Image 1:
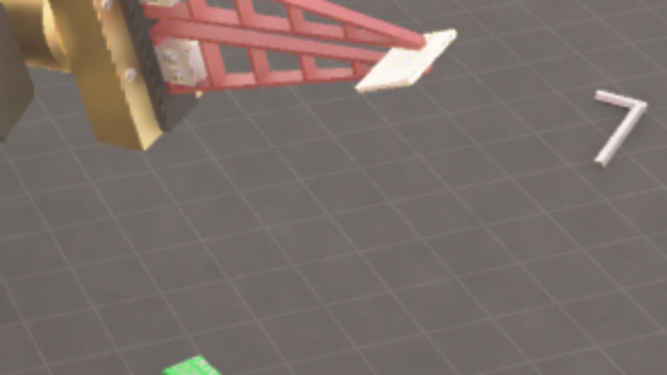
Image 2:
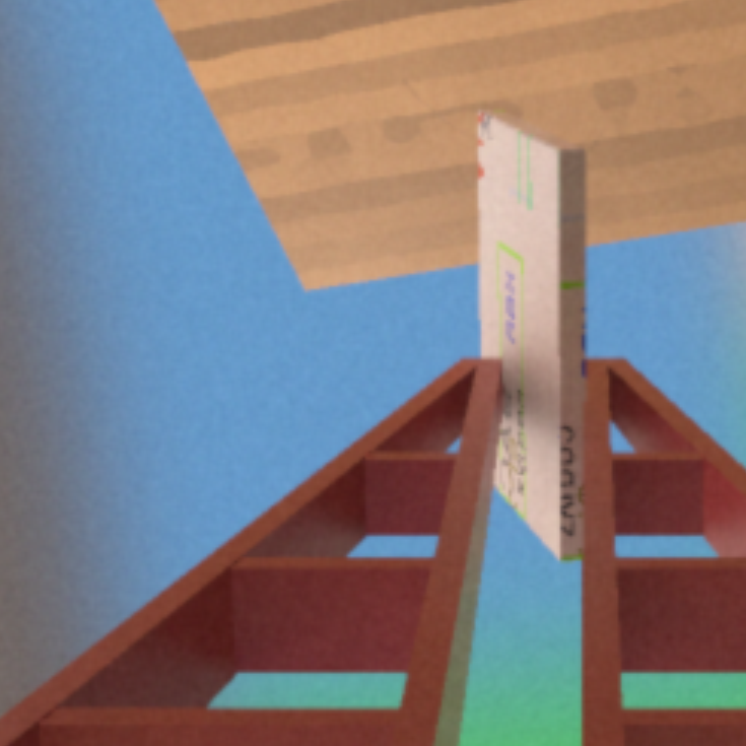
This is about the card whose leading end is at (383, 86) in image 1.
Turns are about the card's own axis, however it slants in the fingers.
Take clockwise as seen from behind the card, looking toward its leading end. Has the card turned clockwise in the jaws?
Yes
